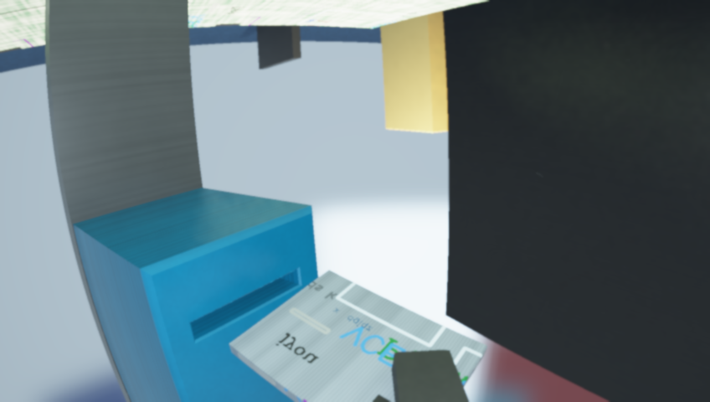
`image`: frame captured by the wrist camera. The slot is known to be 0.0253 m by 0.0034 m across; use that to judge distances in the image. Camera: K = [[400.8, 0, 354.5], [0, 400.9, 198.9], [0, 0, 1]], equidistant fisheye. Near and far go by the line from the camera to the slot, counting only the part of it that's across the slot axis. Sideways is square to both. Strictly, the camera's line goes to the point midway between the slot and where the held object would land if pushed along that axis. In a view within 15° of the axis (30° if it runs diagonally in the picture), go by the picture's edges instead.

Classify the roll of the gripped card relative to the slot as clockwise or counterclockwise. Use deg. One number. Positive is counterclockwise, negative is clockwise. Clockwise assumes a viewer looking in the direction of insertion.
9

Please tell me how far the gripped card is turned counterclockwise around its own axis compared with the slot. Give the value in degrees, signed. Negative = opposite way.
9

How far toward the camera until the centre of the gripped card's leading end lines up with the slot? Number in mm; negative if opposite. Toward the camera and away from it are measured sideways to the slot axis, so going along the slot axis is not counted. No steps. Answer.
0.8

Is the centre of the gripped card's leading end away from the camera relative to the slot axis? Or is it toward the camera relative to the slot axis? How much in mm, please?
Away, 0.8 mm
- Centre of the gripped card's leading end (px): (283, 307)

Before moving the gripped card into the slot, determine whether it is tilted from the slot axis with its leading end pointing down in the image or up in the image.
Up

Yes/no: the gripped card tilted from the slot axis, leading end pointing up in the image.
Yes
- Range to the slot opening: 7.3 cm
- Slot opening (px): (251, 302)
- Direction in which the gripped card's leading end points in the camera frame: [-0.80, -0.30, 0.52]

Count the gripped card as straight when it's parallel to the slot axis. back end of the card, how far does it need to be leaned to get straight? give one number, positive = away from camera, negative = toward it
-8°

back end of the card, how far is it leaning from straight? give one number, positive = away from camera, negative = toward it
+8°
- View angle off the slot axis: 44°
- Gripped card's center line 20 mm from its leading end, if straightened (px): (382, 344)
